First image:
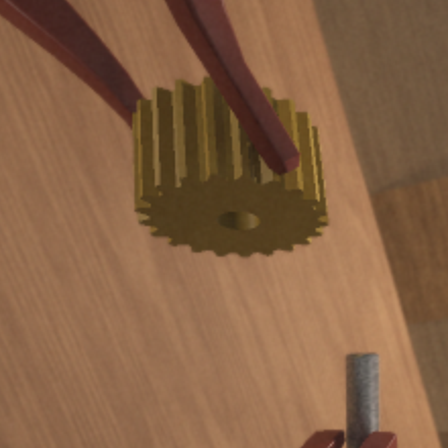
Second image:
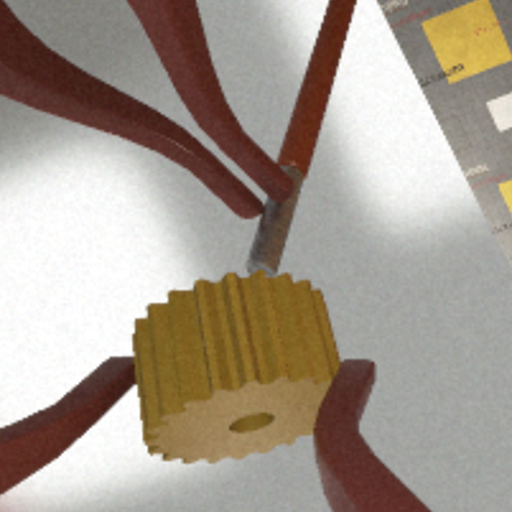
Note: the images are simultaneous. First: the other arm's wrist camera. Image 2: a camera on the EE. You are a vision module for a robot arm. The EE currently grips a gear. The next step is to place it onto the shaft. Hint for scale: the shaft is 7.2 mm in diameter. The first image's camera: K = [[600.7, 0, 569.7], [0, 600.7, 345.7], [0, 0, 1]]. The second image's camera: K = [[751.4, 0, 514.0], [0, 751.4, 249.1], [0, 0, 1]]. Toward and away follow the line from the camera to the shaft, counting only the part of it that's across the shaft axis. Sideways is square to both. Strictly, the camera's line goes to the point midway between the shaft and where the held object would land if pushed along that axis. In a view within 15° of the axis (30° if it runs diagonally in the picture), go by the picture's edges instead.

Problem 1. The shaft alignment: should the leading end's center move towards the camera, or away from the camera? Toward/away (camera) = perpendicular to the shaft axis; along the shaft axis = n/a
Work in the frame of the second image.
away
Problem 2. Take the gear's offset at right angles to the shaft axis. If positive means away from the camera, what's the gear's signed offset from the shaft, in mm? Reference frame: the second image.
-24 mm
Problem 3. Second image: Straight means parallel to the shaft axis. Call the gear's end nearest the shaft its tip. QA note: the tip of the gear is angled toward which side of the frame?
Left
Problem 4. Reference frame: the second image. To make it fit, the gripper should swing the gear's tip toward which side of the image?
Right
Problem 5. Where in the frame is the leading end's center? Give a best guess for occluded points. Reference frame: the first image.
[238, 221]
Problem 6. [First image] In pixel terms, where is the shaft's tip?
[362, 353]
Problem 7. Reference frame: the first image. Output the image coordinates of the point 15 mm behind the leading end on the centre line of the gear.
[234, 155]
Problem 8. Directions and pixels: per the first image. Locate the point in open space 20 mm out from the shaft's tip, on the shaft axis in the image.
[362, 263]
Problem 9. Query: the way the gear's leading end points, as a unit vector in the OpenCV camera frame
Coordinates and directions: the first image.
[0.20, 0.95, -0.25]
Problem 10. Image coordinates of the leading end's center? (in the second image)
[233, 321]
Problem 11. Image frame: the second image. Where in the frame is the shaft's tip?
[260, 271]
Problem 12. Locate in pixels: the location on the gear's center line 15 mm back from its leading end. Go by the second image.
[247, 395]
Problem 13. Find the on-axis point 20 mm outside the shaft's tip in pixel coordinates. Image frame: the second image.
[237, 347]
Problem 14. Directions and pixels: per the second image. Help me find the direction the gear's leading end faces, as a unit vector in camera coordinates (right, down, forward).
[-0.34, -0.82, 0.47]
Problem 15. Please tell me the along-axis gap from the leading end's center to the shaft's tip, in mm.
27
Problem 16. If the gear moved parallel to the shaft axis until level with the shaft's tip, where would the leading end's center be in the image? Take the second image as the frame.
[268, 208]
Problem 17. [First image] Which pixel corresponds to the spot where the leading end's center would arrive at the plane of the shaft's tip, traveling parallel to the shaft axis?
[241, 357]
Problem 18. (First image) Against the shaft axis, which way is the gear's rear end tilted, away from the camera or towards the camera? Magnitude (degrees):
23 degrees away
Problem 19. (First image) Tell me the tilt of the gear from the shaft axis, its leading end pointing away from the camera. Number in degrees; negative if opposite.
-23
